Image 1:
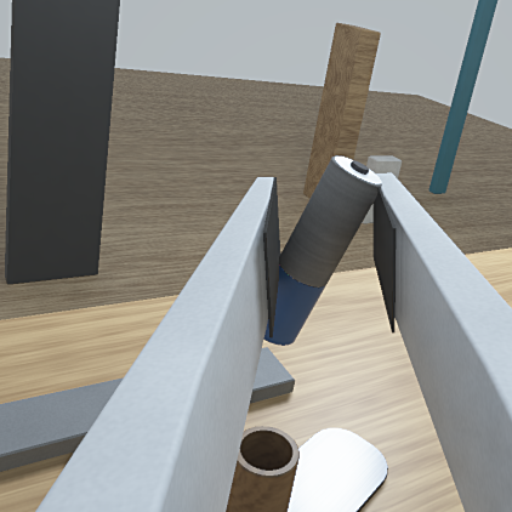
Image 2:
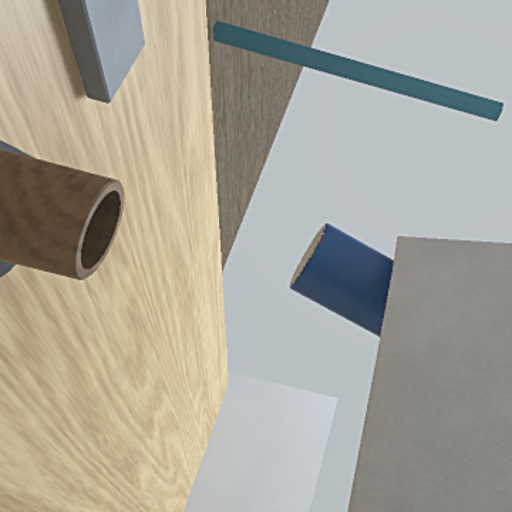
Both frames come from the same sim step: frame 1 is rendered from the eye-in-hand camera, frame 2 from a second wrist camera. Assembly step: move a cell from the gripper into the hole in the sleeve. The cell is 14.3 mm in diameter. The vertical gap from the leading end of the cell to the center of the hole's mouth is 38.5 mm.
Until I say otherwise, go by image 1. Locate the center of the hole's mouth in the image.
(266, 449)

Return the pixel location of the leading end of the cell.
(271, 328)

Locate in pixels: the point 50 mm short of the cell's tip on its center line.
(358, 169)

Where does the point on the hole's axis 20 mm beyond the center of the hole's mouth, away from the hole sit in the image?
(278, 392)

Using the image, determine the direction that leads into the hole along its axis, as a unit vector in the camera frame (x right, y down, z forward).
[-0.19, 0.93, 0.30]

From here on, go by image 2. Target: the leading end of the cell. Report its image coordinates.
(307, 254)

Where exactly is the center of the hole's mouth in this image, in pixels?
(101, 229)

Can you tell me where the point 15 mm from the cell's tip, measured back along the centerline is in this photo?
(373, 290)

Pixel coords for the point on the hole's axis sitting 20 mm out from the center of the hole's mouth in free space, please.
(205, 256)

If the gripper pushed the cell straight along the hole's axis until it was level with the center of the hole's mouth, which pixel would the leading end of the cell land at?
(109, 202)

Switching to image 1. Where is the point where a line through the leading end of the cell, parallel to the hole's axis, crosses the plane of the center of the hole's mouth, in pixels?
(249, 442)

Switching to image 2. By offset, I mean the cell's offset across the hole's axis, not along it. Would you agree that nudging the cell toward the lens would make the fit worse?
Yes

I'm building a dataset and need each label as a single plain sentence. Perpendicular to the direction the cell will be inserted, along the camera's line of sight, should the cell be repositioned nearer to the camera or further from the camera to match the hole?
It should be repositioned further from the camera.

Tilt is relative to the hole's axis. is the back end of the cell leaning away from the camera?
yes

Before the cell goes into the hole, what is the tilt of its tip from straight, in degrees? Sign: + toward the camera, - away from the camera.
+8°

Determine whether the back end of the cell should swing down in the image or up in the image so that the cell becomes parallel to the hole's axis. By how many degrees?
Up, 14 degrees

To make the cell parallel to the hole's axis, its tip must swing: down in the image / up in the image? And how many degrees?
Down, 14 degrees

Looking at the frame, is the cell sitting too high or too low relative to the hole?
Too high

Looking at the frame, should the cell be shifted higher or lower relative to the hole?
Lower

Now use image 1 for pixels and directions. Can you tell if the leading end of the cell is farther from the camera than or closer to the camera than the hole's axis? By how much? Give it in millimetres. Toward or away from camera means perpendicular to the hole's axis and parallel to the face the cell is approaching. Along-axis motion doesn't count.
Farther, 1.5 mm

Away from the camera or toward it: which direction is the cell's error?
Away from the camera.
